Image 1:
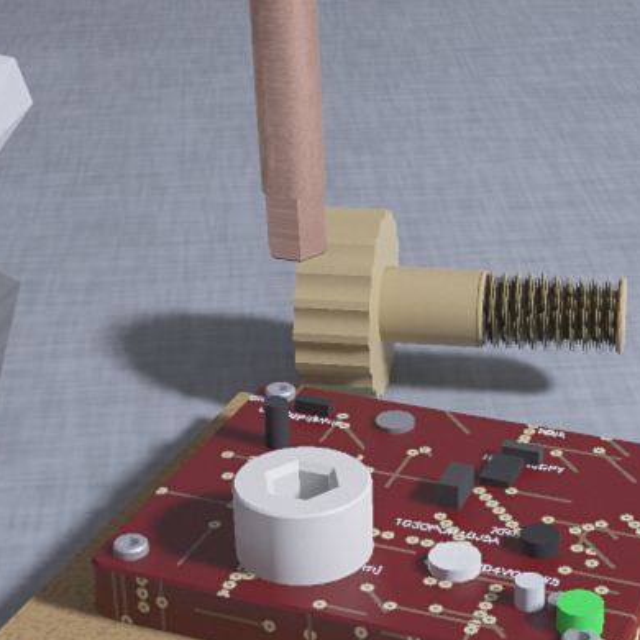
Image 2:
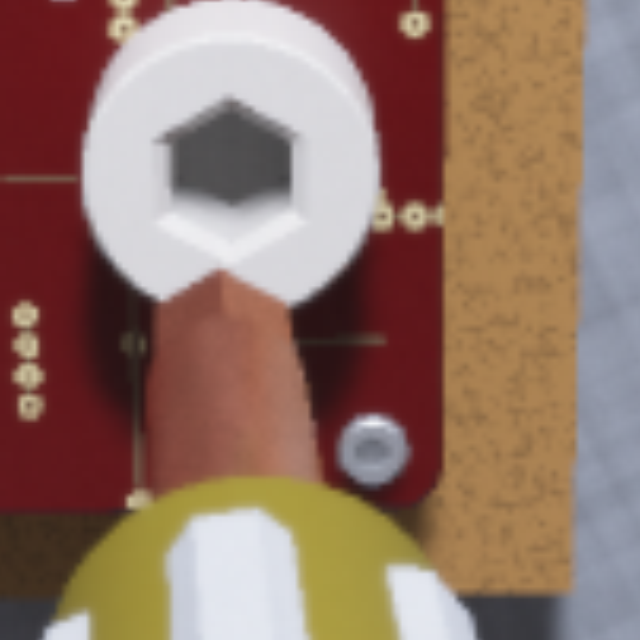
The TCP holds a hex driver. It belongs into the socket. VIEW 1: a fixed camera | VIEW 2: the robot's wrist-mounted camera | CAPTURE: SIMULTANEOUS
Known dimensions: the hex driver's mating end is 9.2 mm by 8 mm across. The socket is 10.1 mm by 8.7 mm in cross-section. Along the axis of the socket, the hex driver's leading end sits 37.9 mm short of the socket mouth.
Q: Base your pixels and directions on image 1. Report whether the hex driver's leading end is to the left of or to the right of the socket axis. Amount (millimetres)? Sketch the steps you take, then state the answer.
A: Tip at [297, 250], socket at [301, 479]
Gap along the axis ≈ 37.9 mm
Pushed straight in, it lands at [306, 480]
Its miss has a component of 4.8 px to the right
Scale that way ≈ 6.54 px/mm
Offset = 4.8 / 6.54 = 0.7 mm
=> right, 0.7 mm
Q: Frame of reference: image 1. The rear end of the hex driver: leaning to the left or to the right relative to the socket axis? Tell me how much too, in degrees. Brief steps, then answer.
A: Tip at [297, 250]
30 mm back along its center line: [285, 51]
If it were straight, that would be at [289, 48]
The difference has a component of 3.9 px to the left
At about 7.31 px/mm, that's 3.9 / 7.31 = 0.5 mm
Its rear end leans asin(0.5 / 30) = 1° that way, so its tip points to the right
=> left, 1°
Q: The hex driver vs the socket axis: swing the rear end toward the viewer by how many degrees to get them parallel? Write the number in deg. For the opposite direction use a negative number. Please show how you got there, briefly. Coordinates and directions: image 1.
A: Tip at [297, 250]
30 mm back along its center line: [285, 51]
If it were straight, that would be at [289, 48]
The difference has a component of 2.5 px toward the viewer
At about 2.03 px/mm, that's 2.5 / 2.03 = 1.2 mm
Its rear end leans asin(1.2 / 30) = 2° that way, so its tip points away from the viewer
=> -2
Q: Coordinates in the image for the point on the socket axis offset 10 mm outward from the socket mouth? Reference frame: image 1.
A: [299, 421]
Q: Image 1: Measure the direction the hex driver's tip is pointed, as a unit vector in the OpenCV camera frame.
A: [0.04, 0.89, 0.45]
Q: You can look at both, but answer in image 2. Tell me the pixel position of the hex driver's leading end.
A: [220, 337]
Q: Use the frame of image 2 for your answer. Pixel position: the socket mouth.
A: [230, 181]
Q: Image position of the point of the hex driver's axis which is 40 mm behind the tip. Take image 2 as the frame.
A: [246, 588]
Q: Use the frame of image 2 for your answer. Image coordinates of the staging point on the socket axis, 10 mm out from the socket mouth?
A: [228, 220]
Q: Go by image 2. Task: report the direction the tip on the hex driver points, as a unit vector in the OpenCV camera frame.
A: [-0.01, -0.37, 0.93]
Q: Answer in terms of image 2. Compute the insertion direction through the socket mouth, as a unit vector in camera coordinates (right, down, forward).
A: [0.03, -0.37, 0.93]
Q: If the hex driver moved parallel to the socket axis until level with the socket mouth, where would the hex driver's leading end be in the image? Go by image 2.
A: [227, 171]
